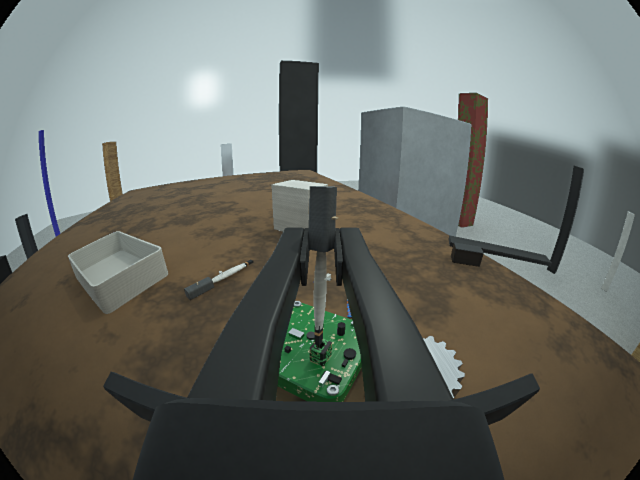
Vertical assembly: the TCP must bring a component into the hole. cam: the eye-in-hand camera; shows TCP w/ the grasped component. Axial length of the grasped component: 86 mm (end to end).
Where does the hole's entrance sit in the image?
[320, 344]
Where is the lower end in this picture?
[318, 343]
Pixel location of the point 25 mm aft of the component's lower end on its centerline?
[319, 306]
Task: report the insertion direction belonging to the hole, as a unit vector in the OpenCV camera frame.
[-0.01, 0.92, 0.40]
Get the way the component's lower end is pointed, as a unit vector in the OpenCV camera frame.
[-0.03, 0.97, 0.25]
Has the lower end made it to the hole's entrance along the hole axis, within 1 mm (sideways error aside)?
yes
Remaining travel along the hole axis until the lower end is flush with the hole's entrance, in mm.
1 mm
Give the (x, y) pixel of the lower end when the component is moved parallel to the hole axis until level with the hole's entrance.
[318, 343]
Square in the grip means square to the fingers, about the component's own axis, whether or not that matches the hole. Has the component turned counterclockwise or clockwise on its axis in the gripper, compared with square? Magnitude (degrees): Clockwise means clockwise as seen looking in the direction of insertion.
Unclear from this view: somewhere between 47 deg clockwise and 6 deg clockwise. A closer look or another angle would help.
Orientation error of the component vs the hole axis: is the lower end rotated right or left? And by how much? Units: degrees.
1 deg left
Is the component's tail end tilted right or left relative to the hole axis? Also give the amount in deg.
1 deg right
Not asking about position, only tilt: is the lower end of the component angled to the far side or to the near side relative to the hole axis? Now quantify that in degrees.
9 deg to the near side
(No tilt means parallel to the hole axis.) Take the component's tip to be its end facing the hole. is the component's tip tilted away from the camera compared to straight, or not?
no
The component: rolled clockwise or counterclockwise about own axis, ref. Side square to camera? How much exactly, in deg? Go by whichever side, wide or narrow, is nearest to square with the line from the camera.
Unclear from this view: probably between 39 deg clockwise and 2 deg counterclockwise. A closer look or another angle would help.
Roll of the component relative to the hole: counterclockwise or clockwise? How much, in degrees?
Unclear from this view: probably between 9 deg clockwise and 32 deg counterclockwise. A closer look or another angle would help.
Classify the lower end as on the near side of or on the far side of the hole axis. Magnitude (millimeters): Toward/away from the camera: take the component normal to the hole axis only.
1 mm to the far side
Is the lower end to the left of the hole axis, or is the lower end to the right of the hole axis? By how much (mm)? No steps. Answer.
1 mm left
